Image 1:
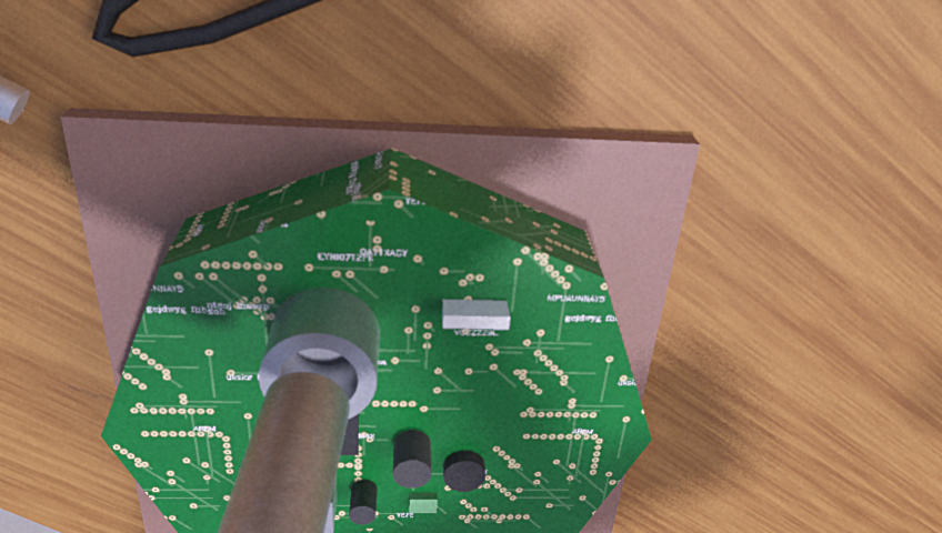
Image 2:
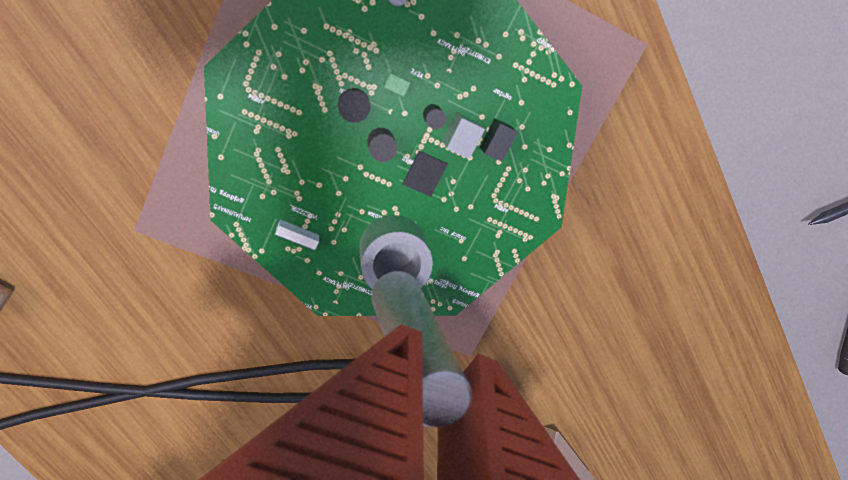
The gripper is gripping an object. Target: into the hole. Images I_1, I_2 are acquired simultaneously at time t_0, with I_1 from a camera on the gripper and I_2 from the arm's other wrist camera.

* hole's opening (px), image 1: (318, 380)
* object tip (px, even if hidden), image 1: (308, 400)
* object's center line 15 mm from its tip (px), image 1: (284, 486)
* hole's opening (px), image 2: (397, 265)
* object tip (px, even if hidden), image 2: (395, 293)
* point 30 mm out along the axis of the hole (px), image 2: (410, 324)
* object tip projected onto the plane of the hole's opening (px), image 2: (392, 277)
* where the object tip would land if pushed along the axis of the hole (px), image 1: (315, 362)

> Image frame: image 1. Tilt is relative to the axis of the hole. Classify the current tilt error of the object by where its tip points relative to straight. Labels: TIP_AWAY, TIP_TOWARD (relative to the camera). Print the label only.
TIP_TOWARD

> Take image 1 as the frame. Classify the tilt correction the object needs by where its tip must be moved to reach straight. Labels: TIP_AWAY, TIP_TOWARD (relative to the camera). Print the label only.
TIP_AWAY

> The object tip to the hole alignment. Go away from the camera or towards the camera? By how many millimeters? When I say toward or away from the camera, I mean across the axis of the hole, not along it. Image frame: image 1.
3 mm away

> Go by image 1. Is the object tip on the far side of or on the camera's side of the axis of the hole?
camera's side

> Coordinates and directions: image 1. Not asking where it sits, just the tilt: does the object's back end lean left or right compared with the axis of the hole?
left

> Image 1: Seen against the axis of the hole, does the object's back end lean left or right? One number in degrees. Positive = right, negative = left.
-3.9

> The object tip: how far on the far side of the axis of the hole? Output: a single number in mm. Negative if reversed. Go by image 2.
3

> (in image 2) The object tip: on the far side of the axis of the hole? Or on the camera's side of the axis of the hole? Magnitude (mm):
3 mm to the far side
